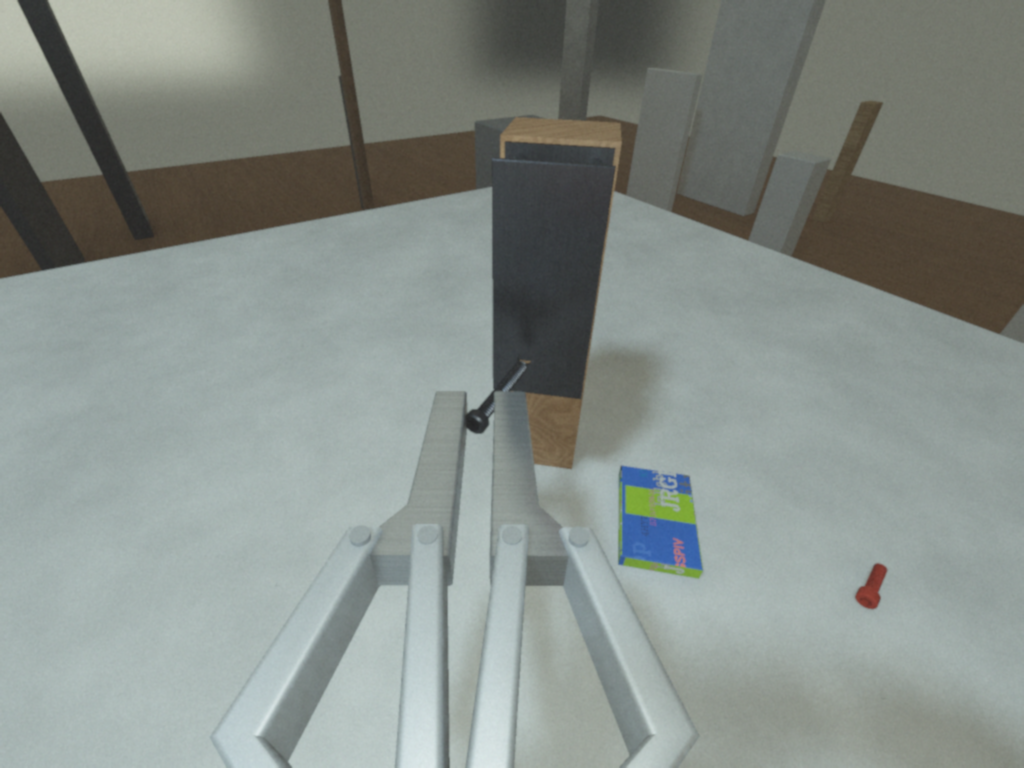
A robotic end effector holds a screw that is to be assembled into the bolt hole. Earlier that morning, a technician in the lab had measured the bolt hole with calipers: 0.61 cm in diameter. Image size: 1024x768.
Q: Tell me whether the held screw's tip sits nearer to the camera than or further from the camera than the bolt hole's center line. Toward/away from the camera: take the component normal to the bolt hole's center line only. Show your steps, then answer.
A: Leading end at (521, 366), bolt hole at (525, 359)
Gap along the axis ≈ 8.6 mm
Pushed straight in, it lands at (525, 352)
Its miss has a component of 6.1 px nearer to the camera
Scale that way ≈ 2.14 px/mm
Offset = 6.1 / 2.14 = 2.9 mm
So: nearer
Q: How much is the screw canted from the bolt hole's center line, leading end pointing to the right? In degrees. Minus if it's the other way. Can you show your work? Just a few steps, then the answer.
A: Leading end at (521, 366)
30 mm back along its center line: (481, 415)
If it were straight, that would be at (507, 422)
The difference has a component of 27.5 px to the left
At about 3.16 px/mm, that's 27.5 / 3.16 = 8.7 mm
Its rear end leans asin(8.7 / 30) = 17° that way, so its leading end points to the right
So: 17
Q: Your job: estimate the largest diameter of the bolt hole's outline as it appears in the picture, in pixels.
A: 16
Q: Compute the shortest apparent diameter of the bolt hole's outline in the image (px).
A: 13
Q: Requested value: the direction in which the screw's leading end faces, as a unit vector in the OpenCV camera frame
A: [0.44, -0.55, 0.71]
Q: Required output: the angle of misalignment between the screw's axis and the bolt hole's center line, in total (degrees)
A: 17
